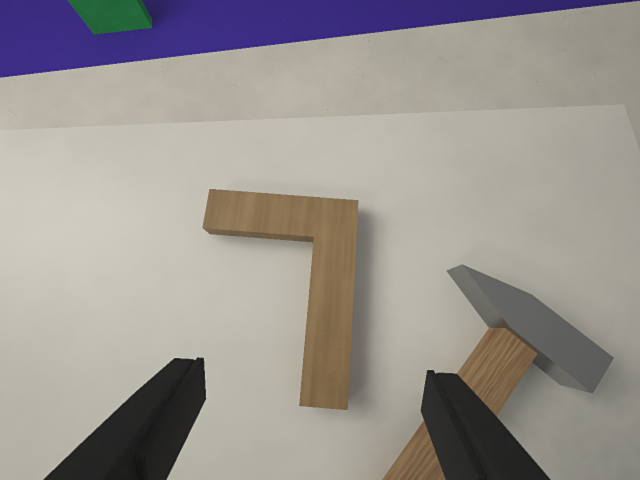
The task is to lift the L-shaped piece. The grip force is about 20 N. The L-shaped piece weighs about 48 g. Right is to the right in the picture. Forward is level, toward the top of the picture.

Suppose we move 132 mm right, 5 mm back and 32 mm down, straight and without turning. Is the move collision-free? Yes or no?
Yes

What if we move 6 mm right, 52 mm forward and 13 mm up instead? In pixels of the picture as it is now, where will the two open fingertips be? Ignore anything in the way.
(224, 221) and (441, 233)

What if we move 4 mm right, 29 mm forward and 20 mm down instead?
(238, 297) and (412, 306)

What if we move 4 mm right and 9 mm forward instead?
(218, 351) and (432, 363)

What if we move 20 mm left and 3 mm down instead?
(150, 376) and (362, 388)

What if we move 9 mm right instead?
(232, 378) and (450, 390)

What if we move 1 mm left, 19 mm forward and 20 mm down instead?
(223, 320) and (401, 329)
